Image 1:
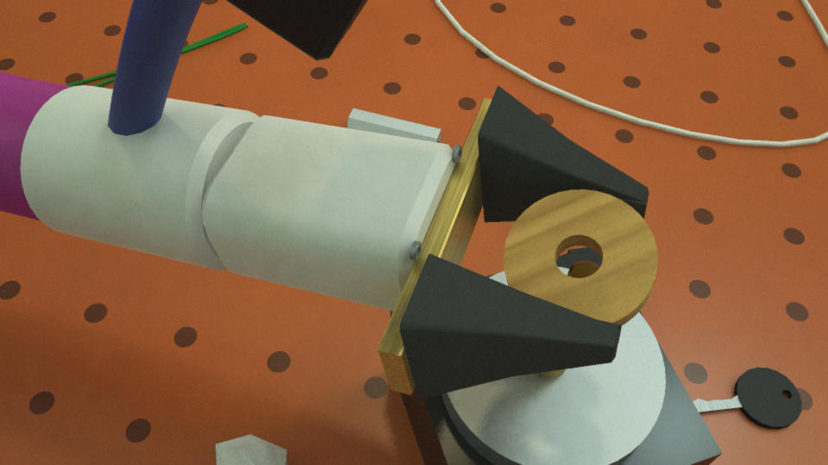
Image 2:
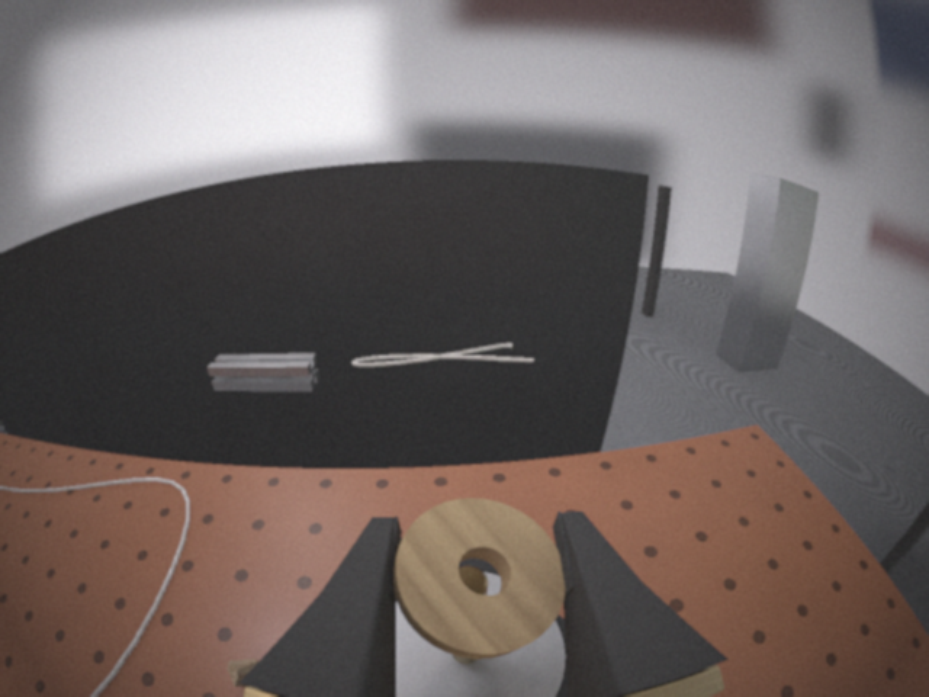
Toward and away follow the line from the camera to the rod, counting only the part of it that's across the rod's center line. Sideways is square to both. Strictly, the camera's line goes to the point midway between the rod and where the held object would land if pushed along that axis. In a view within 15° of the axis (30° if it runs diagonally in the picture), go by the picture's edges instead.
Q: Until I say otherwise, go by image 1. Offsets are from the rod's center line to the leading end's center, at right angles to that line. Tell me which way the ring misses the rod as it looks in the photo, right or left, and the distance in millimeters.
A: Left, 3.0 millimeters

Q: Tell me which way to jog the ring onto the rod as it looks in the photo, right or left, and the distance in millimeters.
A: Right, 3.0 millimeters

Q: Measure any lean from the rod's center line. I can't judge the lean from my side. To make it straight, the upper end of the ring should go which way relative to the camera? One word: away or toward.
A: away

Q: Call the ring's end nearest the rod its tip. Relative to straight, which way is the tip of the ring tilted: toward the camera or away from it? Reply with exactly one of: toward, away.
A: away

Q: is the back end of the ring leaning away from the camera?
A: no

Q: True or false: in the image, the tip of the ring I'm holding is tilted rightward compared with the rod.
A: True

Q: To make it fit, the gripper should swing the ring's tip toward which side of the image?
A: Left

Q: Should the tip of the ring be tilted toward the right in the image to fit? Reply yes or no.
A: no

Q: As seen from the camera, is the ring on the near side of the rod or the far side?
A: near

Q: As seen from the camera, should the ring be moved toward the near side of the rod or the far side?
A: far
